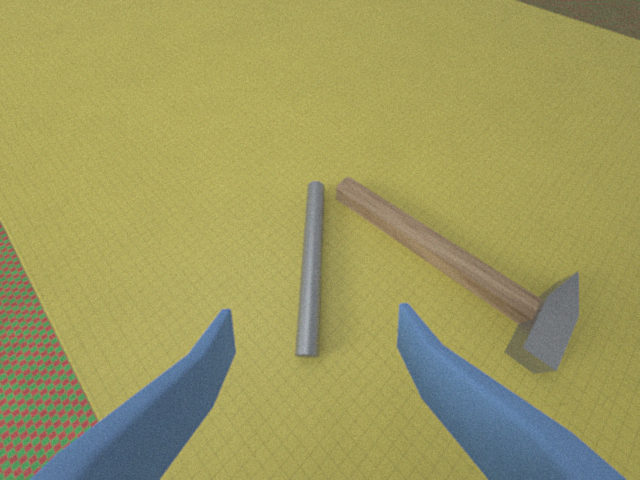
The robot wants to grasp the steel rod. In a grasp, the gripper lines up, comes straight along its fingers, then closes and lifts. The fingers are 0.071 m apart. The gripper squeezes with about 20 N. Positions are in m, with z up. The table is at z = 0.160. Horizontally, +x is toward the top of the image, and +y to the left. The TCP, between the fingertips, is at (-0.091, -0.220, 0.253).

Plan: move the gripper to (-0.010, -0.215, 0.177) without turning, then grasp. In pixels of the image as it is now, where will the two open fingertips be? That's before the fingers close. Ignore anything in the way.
(267, 249) and (353, 247)

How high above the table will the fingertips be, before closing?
0.017 m

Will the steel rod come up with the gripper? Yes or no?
Yes

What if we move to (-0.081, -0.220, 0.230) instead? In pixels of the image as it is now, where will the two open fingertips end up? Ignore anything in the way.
(248, 320) and (384, 316)

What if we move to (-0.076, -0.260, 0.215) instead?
(323, 317) and (444, 313)

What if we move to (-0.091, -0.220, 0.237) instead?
(242, 339) and (389, 334)

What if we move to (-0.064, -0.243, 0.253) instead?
(290, 272) and (436, 268)
